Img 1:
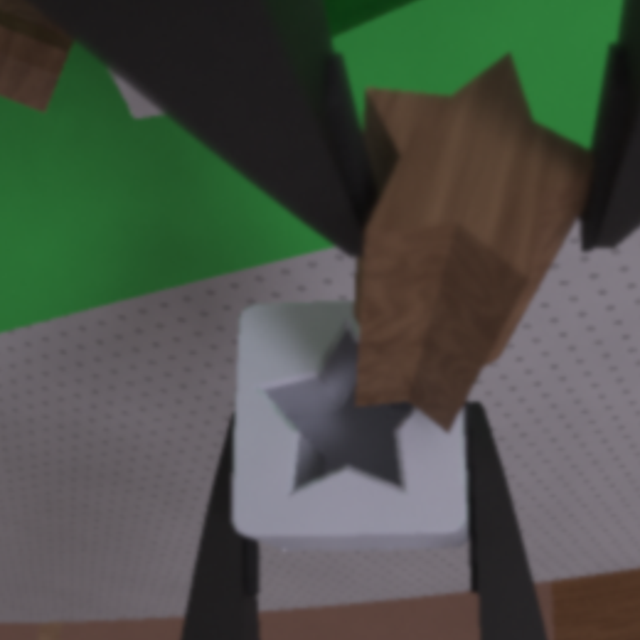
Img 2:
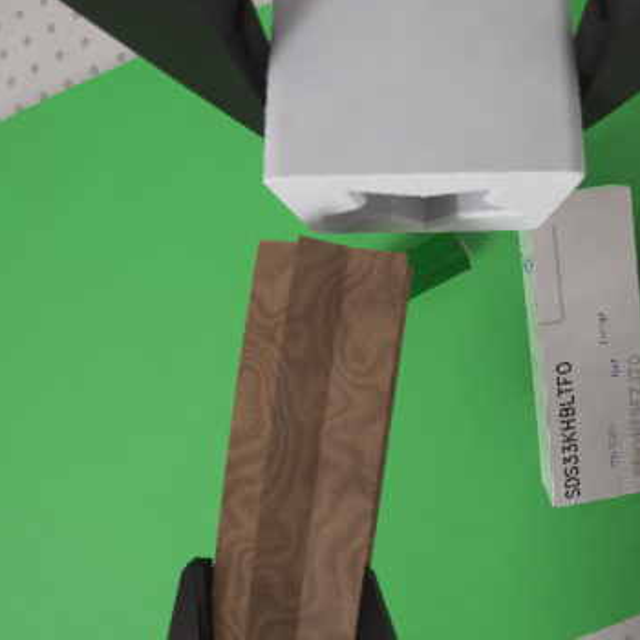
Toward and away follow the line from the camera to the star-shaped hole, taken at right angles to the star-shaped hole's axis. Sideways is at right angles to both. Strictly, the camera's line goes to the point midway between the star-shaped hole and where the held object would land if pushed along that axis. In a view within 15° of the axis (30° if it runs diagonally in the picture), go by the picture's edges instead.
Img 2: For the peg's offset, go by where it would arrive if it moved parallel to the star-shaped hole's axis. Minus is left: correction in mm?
15 mm

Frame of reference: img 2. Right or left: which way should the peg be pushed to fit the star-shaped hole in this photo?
It should be pushed to the right.

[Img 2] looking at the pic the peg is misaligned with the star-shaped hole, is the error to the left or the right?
to the left

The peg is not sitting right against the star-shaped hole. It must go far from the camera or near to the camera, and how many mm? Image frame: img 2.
Near to the camera, by 10 mm.

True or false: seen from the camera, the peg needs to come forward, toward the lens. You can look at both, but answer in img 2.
True

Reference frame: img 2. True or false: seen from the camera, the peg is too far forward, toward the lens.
False

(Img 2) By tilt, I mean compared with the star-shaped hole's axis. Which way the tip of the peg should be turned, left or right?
It should be turned to the left.

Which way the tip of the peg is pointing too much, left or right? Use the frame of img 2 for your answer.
It points too much to the right.
